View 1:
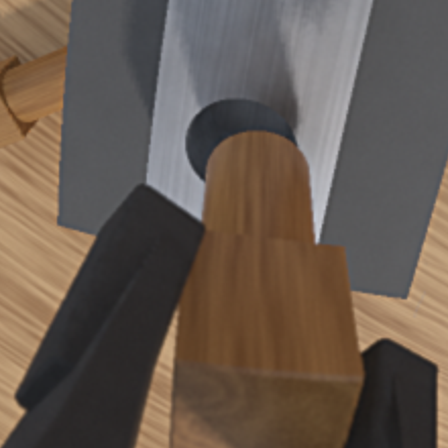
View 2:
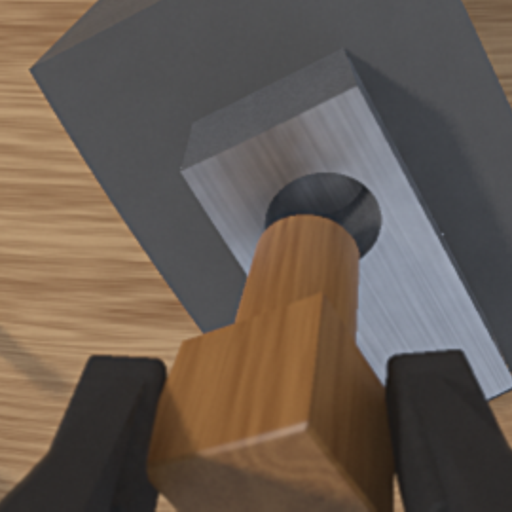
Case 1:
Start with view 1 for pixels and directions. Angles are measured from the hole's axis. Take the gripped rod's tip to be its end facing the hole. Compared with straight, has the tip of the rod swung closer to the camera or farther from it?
closer
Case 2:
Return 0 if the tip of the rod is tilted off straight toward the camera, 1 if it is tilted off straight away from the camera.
0
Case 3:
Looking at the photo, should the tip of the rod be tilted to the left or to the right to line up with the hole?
To the right.
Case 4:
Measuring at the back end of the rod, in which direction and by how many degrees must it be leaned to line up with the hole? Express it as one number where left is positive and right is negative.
+7°
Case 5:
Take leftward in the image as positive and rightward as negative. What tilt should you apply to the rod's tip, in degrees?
-7°
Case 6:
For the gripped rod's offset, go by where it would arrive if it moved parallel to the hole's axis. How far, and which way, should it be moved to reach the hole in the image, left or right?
3.8 mm left
